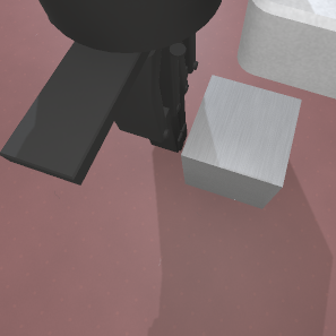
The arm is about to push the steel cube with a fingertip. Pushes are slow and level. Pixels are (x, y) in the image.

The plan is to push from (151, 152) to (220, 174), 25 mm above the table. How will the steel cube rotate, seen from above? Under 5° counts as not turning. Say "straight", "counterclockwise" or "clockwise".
counterclockwise
